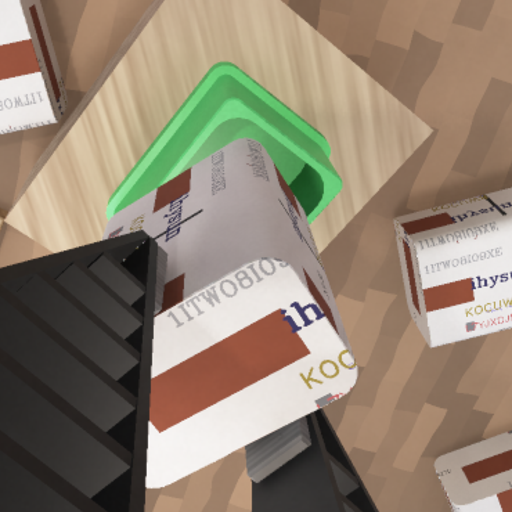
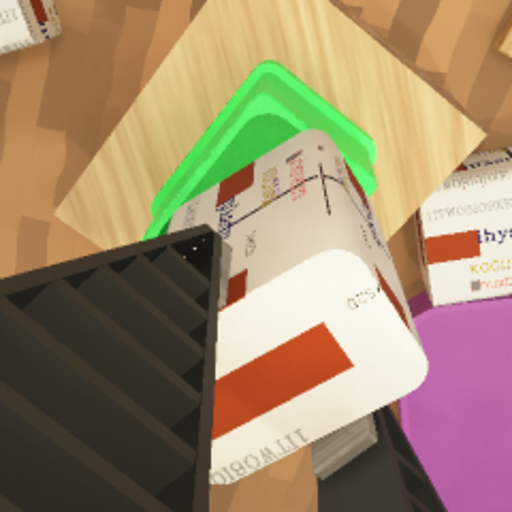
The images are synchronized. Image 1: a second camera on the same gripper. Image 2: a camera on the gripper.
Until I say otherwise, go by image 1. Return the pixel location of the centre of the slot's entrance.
(223, 220)

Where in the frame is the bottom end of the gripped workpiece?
(205, 225)

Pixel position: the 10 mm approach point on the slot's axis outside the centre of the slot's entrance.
(226, 239)

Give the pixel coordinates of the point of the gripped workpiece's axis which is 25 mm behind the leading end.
(205, 277)

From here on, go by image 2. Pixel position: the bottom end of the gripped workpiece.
(272, 218)

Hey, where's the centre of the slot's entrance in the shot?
(254, 217)

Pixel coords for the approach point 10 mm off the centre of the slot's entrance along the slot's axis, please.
(251, 235)

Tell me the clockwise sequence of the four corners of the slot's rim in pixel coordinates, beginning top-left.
(262, 101), (369, 185), (248, 320), (145, 248)

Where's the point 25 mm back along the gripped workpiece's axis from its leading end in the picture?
(272, 270)

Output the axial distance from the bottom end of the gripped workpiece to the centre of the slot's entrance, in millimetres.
1.5 mm

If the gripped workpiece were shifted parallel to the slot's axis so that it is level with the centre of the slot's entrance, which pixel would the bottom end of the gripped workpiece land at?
(272, 215)

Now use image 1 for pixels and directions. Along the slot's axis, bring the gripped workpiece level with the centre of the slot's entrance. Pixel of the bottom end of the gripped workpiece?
(205, 222)

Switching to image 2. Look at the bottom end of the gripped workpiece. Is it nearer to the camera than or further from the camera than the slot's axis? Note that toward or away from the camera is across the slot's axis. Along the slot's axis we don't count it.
Nearer

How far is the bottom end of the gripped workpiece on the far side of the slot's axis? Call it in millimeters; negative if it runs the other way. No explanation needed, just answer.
-1.1

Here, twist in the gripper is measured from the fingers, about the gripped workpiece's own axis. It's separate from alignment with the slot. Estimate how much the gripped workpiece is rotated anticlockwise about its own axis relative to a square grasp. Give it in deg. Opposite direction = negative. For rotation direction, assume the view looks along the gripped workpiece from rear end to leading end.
-10.7

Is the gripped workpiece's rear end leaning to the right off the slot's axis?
Yes

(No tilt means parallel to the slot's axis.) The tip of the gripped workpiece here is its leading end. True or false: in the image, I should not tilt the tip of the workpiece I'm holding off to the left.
True

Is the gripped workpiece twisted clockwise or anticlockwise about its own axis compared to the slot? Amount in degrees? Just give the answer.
Clockwise, 19.1°

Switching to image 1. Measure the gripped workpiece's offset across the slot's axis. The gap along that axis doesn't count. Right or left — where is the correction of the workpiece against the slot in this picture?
Right
